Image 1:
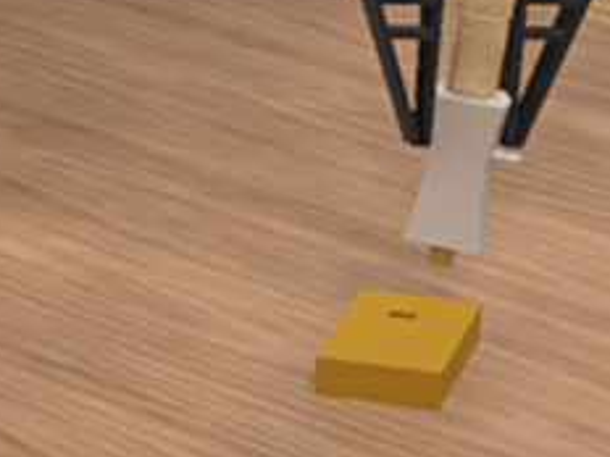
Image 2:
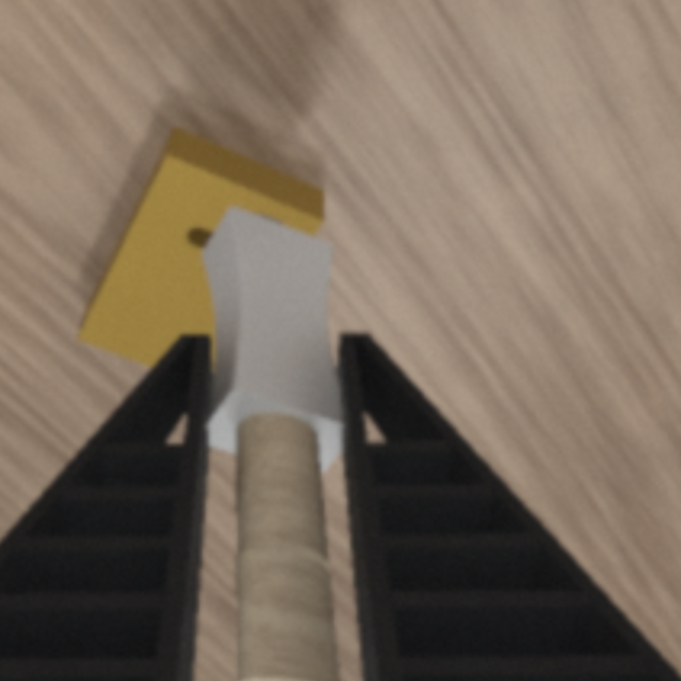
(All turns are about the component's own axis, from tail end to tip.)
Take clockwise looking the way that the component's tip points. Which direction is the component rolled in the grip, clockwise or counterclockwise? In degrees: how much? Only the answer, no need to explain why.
clockwise, 27.9°

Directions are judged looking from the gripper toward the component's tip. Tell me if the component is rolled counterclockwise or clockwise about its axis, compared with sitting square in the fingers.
clockwise
